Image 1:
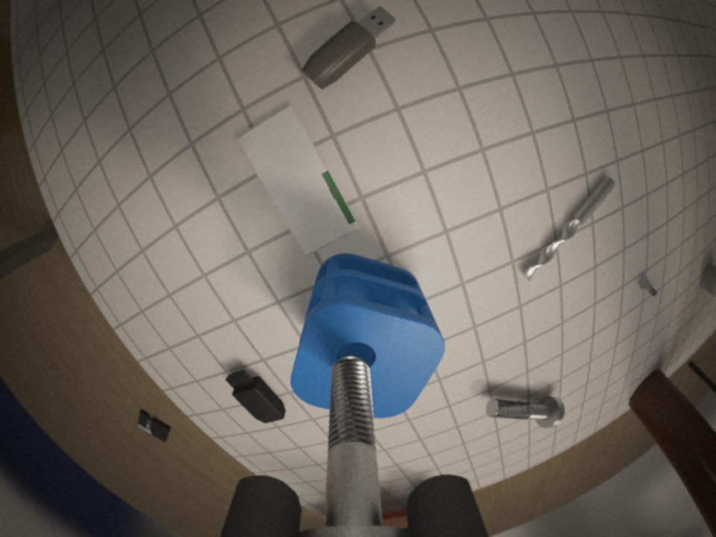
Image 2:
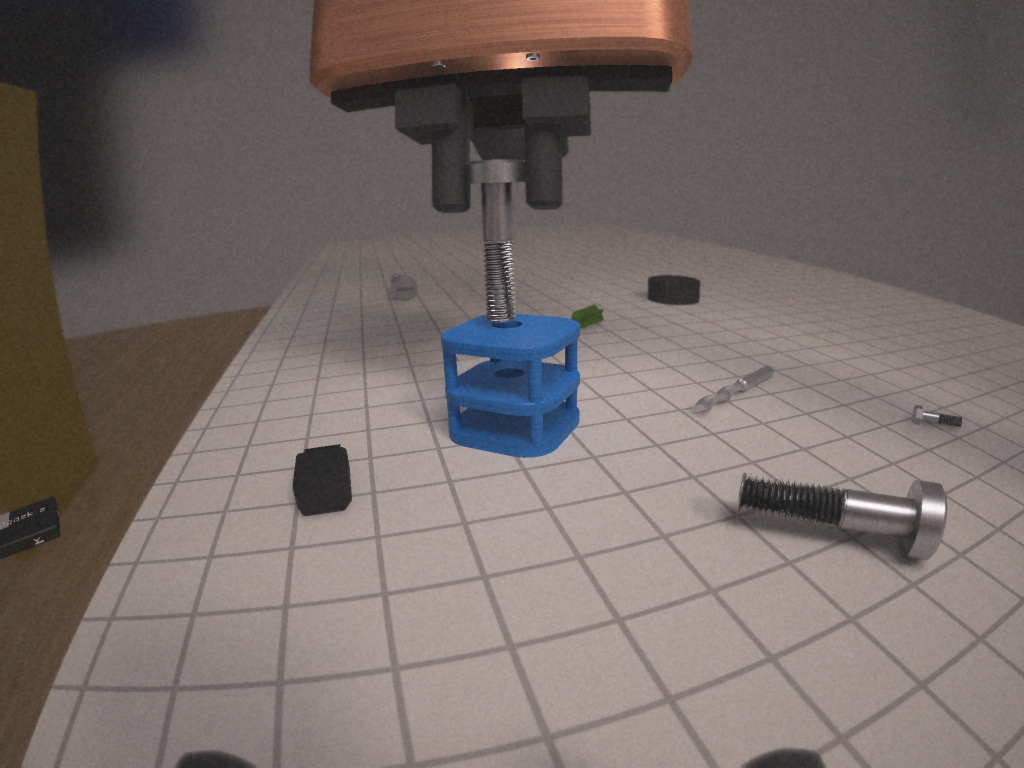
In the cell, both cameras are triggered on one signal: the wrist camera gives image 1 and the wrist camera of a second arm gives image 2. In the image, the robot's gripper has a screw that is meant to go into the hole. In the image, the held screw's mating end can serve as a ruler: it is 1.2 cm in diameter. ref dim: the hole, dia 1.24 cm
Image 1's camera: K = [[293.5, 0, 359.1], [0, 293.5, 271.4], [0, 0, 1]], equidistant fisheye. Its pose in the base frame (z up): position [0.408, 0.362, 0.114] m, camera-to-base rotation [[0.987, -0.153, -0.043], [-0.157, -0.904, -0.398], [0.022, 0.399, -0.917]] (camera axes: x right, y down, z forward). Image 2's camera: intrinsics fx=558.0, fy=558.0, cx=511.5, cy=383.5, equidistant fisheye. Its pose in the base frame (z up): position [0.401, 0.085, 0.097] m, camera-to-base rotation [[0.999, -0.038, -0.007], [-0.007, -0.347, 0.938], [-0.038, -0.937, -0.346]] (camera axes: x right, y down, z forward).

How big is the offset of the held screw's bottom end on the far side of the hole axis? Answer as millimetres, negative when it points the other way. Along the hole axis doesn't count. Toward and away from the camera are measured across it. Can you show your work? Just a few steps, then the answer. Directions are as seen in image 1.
Image 1: tip at [350, 369], hole at [356, 357]
Image 2: tip at [500, 319], hole at [507, 324]
Let g be the gap along the axis, d the offset away from image 1's camera, and s the offset to the right in image 1
s ≈ -1.9 mm
In image 1 it looks 3.7 mm out along the axis: 0.65 g + 0.76 d + 0.01 s = 3.7
In image 2 it looks 1.9 mm out along the axis: 0.97 g - 0.24 d - 0.04 s = 1.9
Solving: g = 2.6 mm, d = 2.7 mm
So: 2.7
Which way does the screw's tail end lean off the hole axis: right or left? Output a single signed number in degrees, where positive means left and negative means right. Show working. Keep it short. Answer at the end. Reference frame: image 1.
Tip at [350, 369]
50 mm back along its center line: [353, 525]
If it were straight, that would be at [350, 525]
The difference has a component of 2.7 px right
At about 4.99 px/mm, that's 2.7 / 4.99 = 0.5 mm
Its tail end leans asin(0.5 / 50) = 1° that way, so its tip points left
So: -1
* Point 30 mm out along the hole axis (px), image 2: [503, 249]
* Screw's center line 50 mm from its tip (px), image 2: [496, 192]
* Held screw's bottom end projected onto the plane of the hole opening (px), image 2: [501, 326]
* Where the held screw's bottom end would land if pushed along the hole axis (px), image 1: [350, 363]
